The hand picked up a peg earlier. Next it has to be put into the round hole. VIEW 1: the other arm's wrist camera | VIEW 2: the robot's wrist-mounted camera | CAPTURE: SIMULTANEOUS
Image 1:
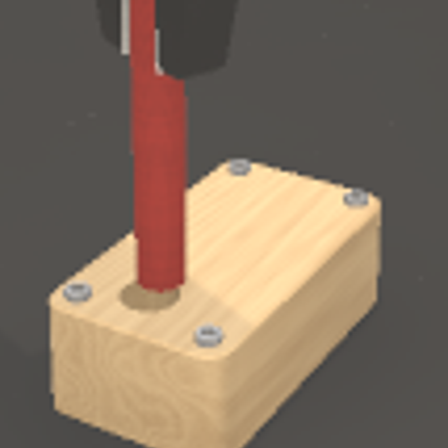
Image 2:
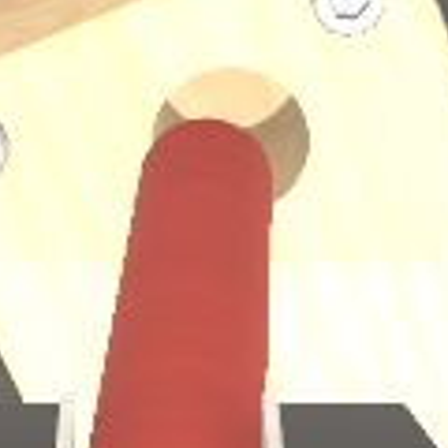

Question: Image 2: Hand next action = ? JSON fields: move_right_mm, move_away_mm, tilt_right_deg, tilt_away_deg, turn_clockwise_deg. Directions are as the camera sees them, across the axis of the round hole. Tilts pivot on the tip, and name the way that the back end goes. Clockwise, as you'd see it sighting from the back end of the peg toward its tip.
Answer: {"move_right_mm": 1.9, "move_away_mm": -1.5, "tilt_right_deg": 2, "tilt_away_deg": 1, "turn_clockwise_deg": 0}
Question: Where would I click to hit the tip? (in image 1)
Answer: (161, 277)
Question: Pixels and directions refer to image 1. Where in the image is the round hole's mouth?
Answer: (150, 295)
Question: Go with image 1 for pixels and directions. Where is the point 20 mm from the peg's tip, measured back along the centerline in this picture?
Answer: (159, 188)
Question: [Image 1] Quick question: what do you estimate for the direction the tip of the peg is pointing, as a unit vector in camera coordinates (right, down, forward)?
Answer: [-0.02, 0.93, 0.38]
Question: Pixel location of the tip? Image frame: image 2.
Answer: (205, 181)
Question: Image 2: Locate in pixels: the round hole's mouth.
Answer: (229, 143)
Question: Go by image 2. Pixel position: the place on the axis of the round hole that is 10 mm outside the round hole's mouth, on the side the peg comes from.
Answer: (231, 189)
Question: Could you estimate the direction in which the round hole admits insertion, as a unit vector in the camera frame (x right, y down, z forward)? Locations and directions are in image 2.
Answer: [0.10, -0.44, 0.89]
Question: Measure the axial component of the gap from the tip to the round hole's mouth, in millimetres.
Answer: 4
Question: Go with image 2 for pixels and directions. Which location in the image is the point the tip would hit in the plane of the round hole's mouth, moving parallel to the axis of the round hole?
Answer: (205, 162)
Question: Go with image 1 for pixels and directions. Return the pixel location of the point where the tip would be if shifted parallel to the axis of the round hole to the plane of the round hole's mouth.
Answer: (161, 296)
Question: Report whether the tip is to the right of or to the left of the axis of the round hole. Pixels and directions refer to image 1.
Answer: right
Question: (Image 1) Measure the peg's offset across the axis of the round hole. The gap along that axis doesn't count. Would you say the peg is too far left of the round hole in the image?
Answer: No
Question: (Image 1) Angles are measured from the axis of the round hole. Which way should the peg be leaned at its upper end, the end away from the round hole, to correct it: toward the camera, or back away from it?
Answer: Back away from it
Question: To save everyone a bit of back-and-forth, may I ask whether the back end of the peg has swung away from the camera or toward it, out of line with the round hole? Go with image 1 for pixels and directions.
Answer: Toward
